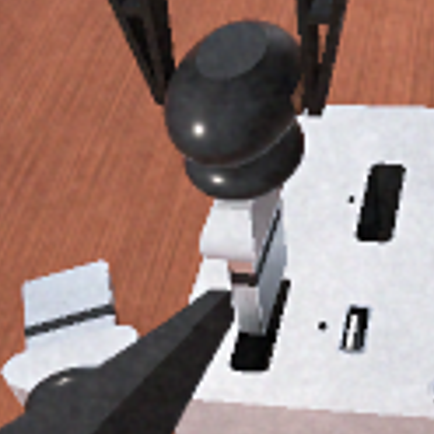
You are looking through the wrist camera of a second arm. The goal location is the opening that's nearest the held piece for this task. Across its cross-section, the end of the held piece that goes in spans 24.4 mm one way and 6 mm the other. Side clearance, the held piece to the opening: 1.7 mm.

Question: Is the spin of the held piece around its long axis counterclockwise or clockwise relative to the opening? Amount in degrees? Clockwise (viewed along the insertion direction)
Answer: clockwise, 1 degree

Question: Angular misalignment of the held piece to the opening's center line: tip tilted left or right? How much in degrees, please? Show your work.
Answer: Tip at (264, 296)
50 mm back along its center line: (241, 123)
If it were straight, that would be at (222, 133)
The difference has a component of 20.5 px right
At about 5.06 px/mm, that's 20.5 / 5.06 = 4.1 mm
Its tail end leans asin(4.1 / 50) = 5° that way, so its tip points left
=> left, 5 degrees

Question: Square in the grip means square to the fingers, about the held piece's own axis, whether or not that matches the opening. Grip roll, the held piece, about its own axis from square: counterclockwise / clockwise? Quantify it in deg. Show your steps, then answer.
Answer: Across its tip, its midline runs from (252, 295) to (276, 297)
Square in the fingers, that would run from (252, 295) to (276, 297)
So it's rolled about 0°
=> 0 degrees

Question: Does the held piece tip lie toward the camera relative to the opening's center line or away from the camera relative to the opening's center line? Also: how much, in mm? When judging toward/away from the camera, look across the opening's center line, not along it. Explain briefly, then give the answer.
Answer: Tip at (264, 296), opening at (260, 323)
Gap along the axis ≈ 1.5 mm
Pushed straight in, it lands at (265, 300)
Its miss has a component of 20.5 px away from the camera
Scale that way ≈ 3.29 px/mm
Offset = 20.5 / 3.29 = 6.2 mm
=> away, 6.2 mm

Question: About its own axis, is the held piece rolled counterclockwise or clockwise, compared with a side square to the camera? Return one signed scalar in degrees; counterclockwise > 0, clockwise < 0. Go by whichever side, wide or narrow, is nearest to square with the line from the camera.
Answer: -20
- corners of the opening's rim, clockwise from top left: (254, 276), (292, 278), (267, 373), (227, 370)
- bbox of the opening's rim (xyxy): [227, 276, 292, 373]
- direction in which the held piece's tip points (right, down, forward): [-0.01, 0.69, 0.73]
